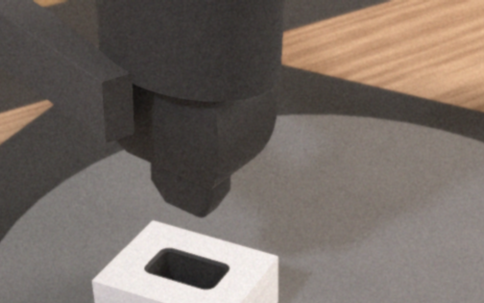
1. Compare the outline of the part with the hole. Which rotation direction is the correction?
Counterclockwise
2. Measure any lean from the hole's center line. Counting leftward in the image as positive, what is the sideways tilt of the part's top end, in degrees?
-2.4°
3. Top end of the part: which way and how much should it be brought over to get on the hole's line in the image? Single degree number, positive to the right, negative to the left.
-2.4°
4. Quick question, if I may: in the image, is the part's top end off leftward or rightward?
It is off 2.4° rightward.
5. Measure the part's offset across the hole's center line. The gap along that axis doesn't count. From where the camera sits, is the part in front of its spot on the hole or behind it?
behind
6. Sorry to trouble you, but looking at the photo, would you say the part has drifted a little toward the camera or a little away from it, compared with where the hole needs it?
away
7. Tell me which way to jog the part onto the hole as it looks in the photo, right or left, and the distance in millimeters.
Left, 1 millimeter
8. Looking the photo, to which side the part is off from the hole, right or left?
Right
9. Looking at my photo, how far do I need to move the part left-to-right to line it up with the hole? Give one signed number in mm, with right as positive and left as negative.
-1 mm
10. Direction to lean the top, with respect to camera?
Away from the camera.
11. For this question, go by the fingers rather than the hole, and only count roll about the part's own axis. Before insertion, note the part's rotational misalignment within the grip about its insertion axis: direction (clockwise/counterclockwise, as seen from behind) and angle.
Counterclockwise, 17.5°
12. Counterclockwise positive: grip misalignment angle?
+17.5°
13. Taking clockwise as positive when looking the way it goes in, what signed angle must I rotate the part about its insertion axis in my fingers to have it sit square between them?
17.5°
